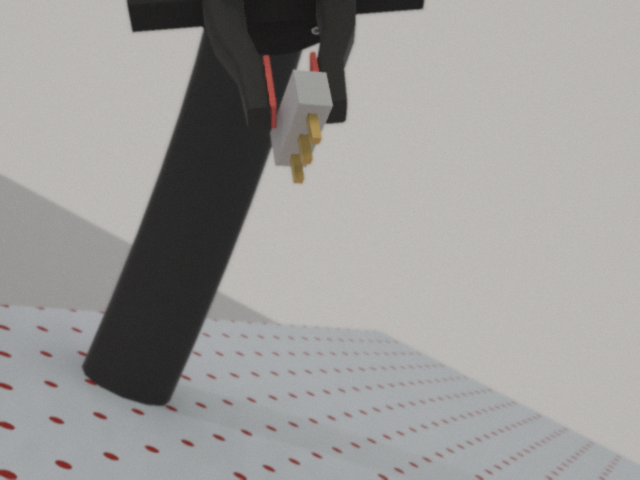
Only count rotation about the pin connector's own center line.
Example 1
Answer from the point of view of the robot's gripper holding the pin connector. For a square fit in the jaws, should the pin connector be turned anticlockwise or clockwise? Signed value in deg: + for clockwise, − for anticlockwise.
+15
